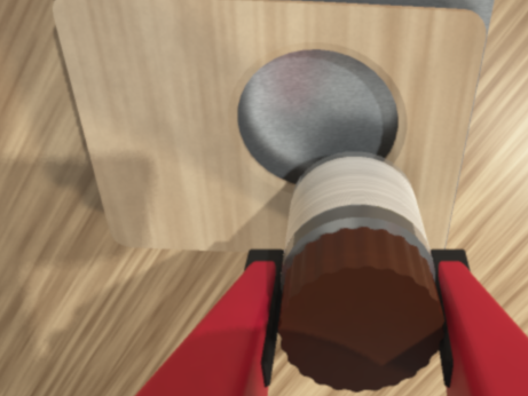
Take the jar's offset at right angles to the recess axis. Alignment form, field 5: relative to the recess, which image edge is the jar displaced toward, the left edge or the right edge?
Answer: Right edge
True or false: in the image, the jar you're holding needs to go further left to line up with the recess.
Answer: True
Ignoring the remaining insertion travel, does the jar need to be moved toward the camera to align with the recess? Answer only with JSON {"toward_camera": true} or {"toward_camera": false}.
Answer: {"toward_camera": true}
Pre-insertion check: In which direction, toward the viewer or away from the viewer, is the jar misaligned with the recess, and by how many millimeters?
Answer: Away from the viewer, 20.9 mm
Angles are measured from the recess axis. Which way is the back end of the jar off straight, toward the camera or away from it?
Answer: Toward the camera, by 8°.
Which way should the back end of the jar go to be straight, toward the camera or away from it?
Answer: Away from the camera, by 8°.
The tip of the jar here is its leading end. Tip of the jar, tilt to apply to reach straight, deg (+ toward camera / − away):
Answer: 8°
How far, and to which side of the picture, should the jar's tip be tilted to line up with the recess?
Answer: 2° to the right
